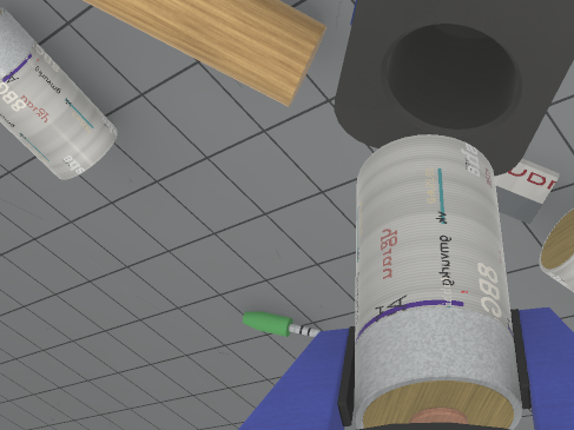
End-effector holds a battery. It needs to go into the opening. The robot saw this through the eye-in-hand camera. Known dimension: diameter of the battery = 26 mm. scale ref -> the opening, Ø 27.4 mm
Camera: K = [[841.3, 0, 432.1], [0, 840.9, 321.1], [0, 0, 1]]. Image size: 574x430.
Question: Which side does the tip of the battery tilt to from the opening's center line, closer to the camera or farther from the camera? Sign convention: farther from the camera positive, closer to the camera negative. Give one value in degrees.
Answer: 2

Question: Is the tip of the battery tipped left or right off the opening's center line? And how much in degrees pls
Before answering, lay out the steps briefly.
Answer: Tip at [425, 184]
30 mm back along its center line: [432, 314]
If it were straight, that would be at [399, 314]
The difference has a component of 32.6 px right
At about 5.94 px/mm, that's 32.6 / 5.94 = 5.5 mm
Its back end leans asin(5.5 / 30) = 11° that way, so its tip points left
=> 11° left
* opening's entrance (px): [450, 83]
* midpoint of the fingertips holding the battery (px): [434, 328]
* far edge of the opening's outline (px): [441, 131]
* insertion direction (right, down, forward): [0.14, -0.82, 0.55]
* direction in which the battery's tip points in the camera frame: [-0.04, -0.82, 0.57]
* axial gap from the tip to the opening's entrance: 28.9 mm
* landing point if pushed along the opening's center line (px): [446, 83]
